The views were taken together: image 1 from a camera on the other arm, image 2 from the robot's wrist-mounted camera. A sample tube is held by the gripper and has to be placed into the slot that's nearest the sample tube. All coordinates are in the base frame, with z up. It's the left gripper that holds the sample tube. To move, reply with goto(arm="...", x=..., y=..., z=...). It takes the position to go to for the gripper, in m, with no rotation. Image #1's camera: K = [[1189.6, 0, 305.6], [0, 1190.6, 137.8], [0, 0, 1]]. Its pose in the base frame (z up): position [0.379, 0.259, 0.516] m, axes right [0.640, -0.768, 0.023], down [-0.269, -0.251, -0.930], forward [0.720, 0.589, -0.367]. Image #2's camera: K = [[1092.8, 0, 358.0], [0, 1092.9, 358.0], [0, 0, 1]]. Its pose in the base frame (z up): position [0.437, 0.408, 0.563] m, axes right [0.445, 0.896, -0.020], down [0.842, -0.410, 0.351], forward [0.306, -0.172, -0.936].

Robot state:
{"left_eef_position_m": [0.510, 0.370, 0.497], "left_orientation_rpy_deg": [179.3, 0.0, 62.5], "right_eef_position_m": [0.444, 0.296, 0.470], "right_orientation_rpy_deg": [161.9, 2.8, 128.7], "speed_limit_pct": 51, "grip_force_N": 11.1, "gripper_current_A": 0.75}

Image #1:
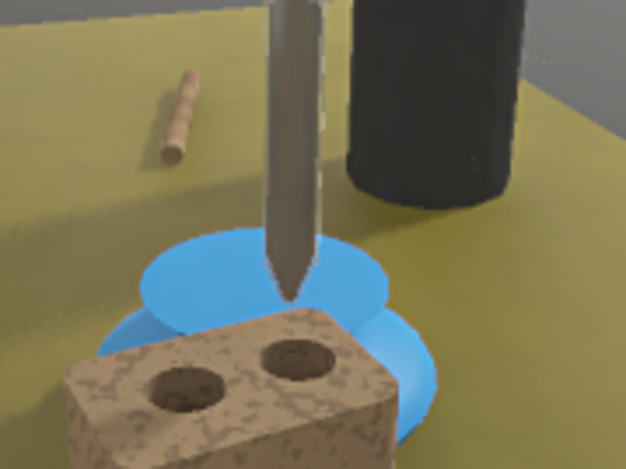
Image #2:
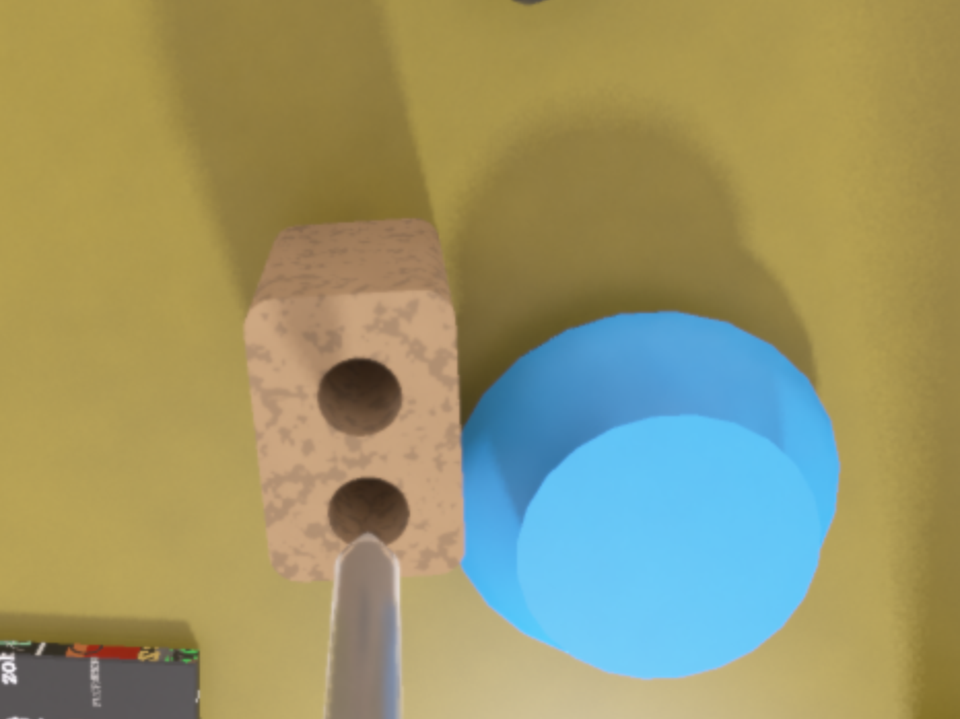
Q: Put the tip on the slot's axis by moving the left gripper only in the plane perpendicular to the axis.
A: goto(arm="left", x=0.512, y=0.369, z=0.497)
